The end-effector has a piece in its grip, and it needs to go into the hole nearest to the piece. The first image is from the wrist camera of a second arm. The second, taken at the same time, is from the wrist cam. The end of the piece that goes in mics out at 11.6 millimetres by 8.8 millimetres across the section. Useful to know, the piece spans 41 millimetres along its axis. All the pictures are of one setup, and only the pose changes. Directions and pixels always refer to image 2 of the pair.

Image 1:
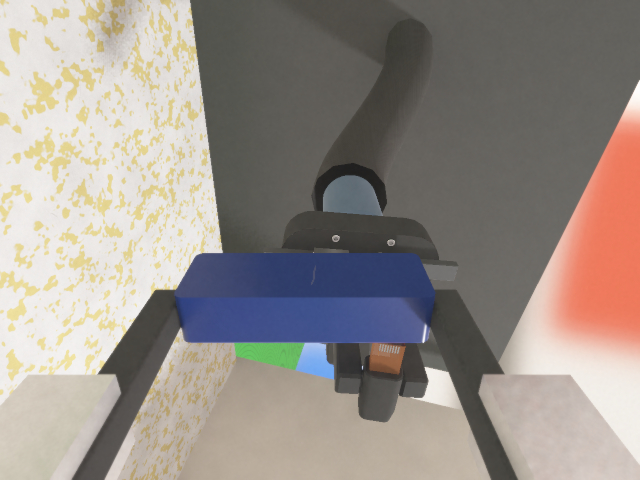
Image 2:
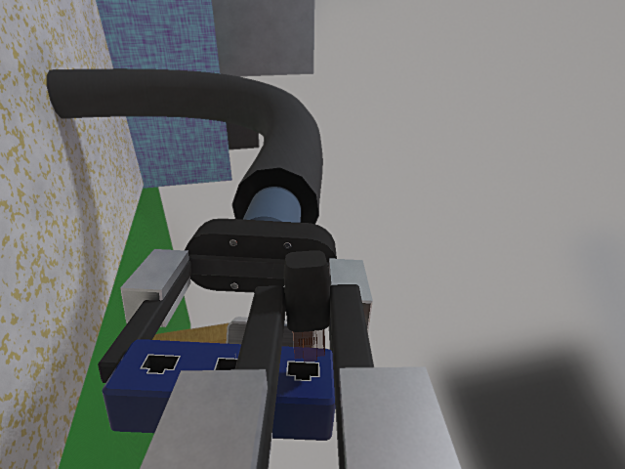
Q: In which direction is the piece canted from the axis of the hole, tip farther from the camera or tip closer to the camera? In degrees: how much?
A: 2° farther

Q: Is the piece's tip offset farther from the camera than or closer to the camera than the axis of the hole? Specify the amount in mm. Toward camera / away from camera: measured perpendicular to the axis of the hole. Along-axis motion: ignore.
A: 0.1 mm farther

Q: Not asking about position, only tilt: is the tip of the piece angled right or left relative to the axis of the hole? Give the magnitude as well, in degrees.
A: 4° right
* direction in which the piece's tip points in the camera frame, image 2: [0.02, 0.89, 0.45]

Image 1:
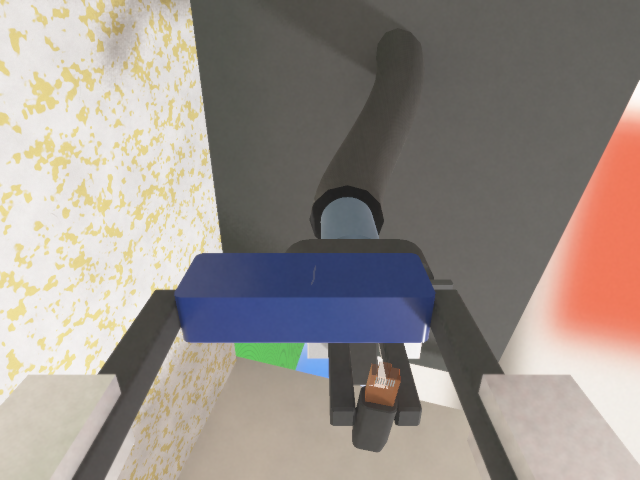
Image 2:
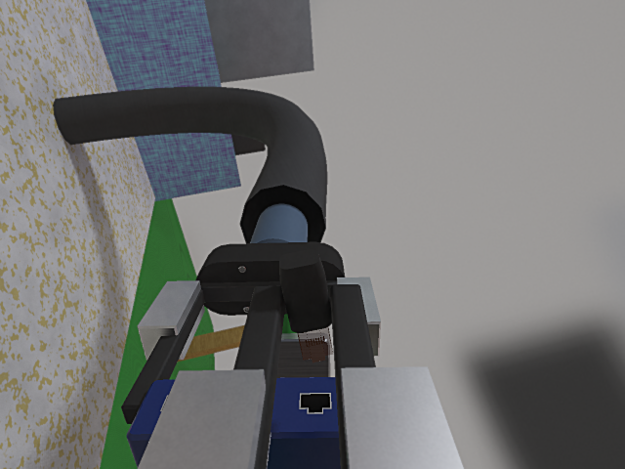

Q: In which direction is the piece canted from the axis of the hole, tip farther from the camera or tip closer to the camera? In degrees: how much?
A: 0°

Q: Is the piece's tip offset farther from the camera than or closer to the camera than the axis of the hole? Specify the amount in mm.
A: 1.3 mm farther

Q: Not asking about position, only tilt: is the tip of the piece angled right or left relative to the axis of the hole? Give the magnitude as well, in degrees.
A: 7° right
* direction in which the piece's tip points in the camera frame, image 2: [0.15, 0.89, 0.42]
